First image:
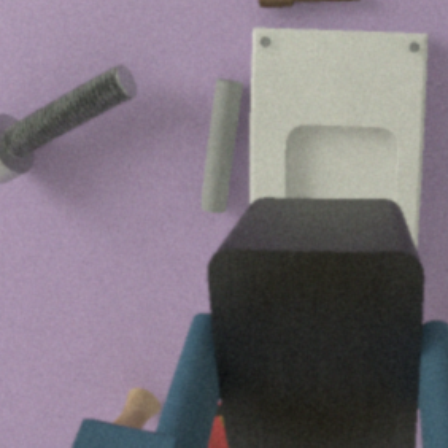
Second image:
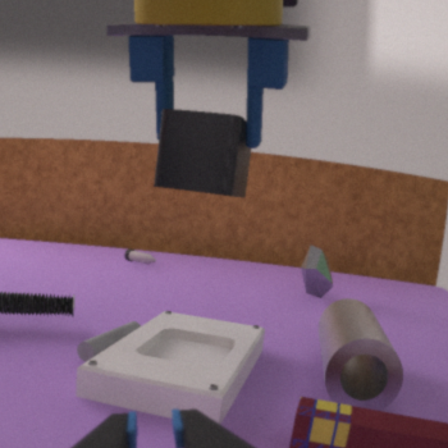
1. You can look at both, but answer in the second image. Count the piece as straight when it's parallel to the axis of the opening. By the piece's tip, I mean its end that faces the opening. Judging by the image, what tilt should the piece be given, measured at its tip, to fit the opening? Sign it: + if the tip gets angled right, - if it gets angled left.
2°
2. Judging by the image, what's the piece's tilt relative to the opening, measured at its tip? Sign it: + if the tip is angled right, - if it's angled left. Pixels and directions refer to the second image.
-2°
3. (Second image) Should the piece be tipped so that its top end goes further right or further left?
left
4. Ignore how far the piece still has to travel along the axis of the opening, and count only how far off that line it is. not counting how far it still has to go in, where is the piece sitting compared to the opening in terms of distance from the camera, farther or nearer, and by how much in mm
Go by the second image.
nearer, 3.4 mm
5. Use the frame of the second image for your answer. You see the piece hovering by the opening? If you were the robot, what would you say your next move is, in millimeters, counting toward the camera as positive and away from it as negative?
-3.4 mm
